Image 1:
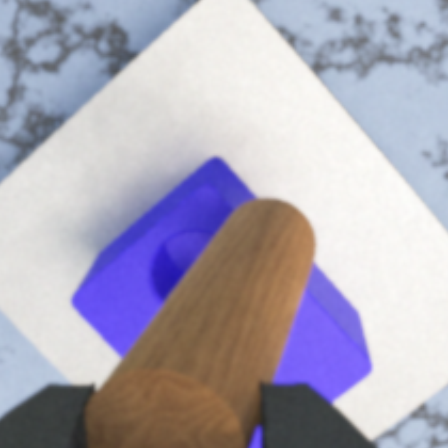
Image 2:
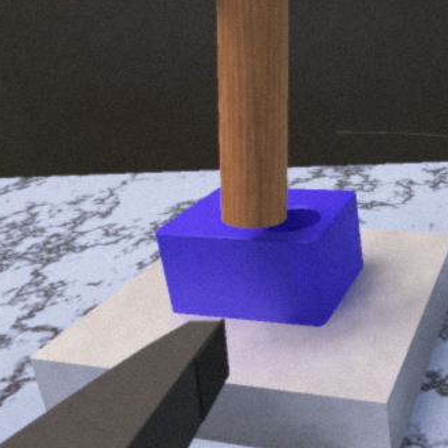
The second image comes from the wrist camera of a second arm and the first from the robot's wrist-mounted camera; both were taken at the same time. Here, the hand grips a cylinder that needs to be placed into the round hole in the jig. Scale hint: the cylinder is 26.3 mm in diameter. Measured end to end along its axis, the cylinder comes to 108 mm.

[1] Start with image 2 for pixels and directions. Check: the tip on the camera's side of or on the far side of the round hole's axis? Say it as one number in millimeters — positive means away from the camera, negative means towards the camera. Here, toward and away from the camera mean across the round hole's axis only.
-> -20.2
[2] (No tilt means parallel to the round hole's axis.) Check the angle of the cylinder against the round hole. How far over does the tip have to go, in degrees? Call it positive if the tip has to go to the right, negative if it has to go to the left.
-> +8°
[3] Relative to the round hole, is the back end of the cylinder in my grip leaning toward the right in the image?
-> Yes
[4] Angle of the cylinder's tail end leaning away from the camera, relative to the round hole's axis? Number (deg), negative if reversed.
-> 3
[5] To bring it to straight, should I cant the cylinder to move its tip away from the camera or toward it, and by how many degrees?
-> Tip away from the camera, 3°
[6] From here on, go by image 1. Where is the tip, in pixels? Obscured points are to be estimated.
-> (269, 243)
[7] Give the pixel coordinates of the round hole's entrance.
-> (196, 276)
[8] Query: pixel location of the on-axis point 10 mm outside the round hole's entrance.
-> (193, 288)
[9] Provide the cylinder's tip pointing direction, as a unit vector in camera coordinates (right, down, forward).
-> [0.21, -0.19, 0.96]
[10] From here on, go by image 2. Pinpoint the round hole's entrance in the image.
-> (291, 218)
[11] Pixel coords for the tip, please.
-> (254, 216)
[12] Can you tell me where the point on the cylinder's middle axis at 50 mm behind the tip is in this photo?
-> (253, 96)
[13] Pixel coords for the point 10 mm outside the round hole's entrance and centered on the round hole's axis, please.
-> (288, 198)
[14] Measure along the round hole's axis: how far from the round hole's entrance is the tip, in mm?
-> 12.0 mm
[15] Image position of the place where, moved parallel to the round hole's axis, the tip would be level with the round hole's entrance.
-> (258, 243)
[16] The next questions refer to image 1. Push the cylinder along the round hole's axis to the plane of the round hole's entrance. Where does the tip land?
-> (269, 231)
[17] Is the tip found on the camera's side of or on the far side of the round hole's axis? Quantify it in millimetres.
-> Camera's side, 17.0 mm
